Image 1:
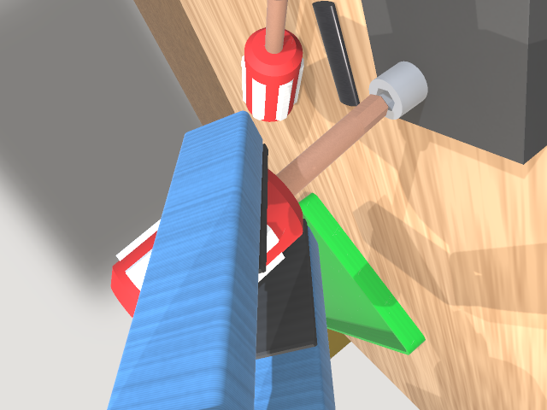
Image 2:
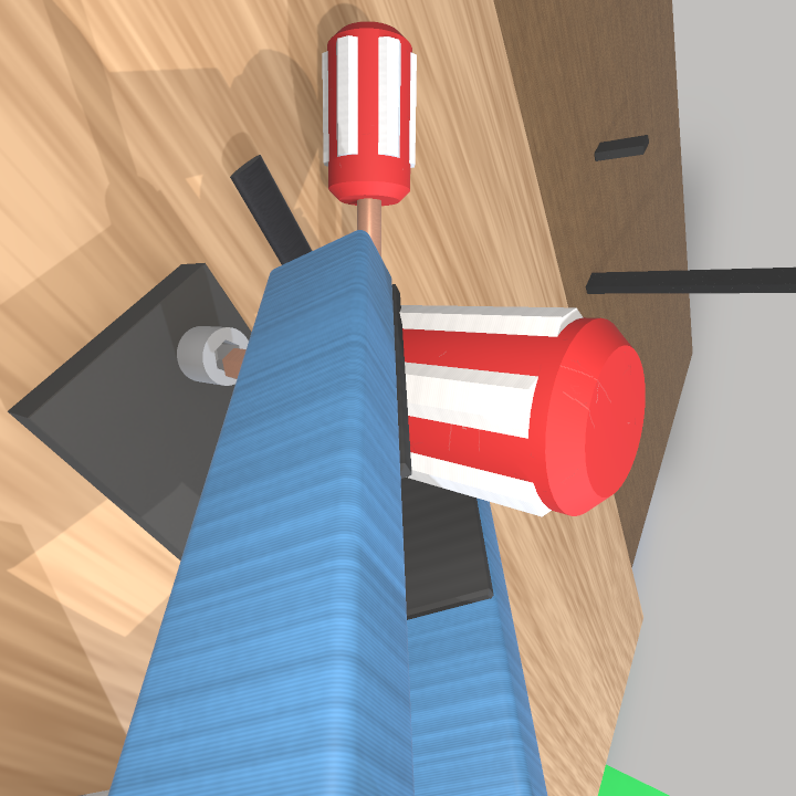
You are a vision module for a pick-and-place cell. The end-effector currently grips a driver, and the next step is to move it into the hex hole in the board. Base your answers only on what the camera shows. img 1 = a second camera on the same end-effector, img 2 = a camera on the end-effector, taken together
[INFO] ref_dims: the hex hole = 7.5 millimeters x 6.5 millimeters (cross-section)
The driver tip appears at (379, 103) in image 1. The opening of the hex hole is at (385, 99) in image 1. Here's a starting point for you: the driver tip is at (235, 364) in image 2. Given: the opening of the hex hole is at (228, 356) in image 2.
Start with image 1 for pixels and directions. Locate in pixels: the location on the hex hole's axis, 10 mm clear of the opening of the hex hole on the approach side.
(358, 118)
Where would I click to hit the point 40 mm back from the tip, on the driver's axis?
(272, 196)
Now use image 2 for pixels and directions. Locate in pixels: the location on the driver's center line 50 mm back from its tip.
(410, 390)
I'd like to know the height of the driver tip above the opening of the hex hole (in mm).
3.0 mm
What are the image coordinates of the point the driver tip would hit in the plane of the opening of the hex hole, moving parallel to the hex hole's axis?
(227, 363)
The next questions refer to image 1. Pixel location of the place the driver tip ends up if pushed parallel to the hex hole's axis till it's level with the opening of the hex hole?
(387, 98)
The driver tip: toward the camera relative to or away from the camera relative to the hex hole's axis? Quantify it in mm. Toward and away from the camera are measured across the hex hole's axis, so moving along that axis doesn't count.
toward, 1.4 mm
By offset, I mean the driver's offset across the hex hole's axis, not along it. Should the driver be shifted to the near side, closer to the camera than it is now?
No
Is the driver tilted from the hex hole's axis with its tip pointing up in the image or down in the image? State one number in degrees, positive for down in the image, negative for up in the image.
-5
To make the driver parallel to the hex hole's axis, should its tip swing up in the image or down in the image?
down
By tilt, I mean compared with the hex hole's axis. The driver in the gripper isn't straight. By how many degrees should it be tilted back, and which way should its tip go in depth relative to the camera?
2°, tip toward the camera
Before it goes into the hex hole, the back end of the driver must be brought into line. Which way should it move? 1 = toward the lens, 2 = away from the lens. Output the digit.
2
